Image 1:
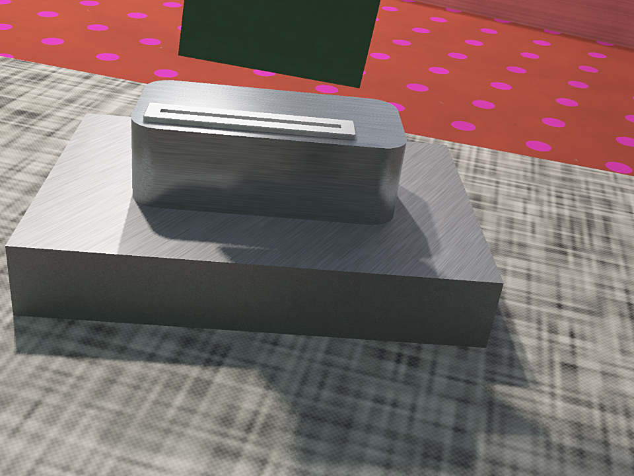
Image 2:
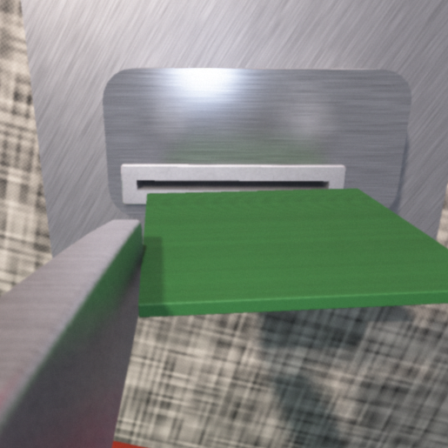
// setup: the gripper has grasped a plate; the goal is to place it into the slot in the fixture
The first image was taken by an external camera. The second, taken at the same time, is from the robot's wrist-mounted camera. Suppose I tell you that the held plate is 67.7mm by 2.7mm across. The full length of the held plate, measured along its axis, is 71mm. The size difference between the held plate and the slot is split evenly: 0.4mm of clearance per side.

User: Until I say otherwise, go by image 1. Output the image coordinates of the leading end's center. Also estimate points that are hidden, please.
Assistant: (270, 71)

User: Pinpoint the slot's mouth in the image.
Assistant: (251, 118)

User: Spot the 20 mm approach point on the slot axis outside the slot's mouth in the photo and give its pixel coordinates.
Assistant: (255, 67)

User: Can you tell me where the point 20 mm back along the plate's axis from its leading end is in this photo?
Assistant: (279, 18)

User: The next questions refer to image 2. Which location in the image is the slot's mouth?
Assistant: (232, 185)

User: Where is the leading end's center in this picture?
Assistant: (254, 194)

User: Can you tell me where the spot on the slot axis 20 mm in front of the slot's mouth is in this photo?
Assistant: (236, 200)

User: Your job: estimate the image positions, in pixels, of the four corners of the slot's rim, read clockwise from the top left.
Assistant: (136, 180), (329, 181), (328, 191), (137, 190)

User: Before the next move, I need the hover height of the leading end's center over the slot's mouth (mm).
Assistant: 19 mm

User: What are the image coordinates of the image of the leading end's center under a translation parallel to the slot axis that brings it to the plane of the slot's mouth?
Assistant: (248, 181)

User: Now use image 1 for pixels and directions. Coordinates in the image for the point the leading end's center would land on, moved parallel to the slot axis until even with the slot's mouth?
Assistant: (266, 118)

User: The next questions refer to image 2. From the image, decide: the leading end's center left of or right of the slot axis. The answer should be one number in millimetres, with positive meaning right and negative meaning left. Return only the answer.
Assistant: 6

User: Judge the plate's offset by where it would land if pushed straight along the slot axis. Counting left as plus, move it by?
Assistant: 6 mm

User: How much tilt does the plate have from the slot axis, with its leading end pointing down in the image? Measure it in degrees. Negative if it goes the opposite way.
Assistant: -0.8

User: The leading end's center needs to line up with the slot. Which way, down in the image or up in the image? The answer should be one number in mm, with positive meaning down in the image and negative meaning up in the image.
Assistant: 2

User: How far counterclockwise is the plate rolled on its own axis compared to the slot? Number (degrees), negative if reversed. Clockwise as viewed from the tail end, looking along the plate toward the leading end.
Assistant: 0.3

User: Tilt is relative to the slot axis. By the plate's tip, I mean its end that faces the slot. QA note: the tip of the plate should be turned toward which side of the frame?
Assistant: Right

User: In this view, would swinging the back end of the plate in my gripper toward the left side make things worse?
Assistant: No
